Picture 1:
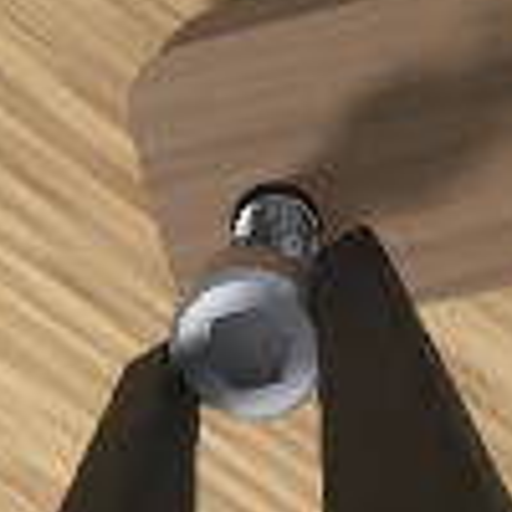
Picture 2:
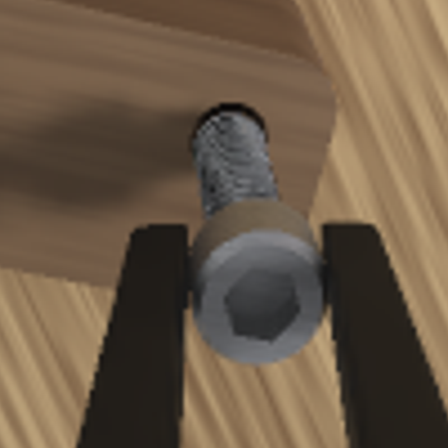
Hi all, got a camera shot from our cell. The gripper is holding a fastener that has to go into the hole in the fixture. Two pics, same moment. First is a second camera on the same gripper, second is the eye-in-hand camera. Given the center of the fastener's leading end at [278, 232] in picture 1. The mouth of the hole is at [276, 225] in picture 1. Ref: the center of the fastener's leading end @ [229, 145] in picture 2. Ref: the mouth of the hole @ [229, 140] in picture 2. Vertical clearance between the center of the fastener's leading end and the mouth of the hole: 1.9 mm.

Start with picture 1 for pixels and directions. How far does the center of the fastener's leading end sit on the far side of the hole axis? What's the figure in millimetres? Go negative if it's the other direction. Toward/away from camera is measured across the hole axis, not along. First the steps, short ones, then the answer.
Picture 1: tip at [278, 232], hole at [276, 225]
Picture 2: tip at [229, 145], hole at [229, 140]
Let g be the gap along the axis, d the offset away from picture 1's camera, and s the offset to the right in picture 1
s ≈ 0.5 mm
In picture 1 it looks 0.7 mm out along the axis: 0.35 g + 0.94 d = 0.7
In picture 2 it looks 0.6 mm out along the axis: 0.5 g - 0.47 d - 0.73 s = 0.6
Solving: g = 1.9 mm, d = 0.0 mm
Answer: 0.0
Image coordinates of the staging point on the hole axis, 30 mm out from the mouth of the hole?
[246, 331]
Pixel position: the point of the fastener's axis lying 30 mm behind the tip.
[249, 342]
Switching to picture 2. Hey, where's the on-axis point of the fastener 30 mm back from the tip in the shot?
[260, 294]
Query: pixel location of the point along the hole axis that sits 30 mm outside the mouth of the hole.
[260, 286]
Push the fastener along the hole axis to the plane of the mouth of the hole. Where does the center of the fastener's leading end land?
[227, 137]
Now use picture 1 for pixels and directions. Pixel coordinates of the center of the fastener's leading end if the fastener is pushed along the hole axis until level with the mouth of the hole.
[279, 227]
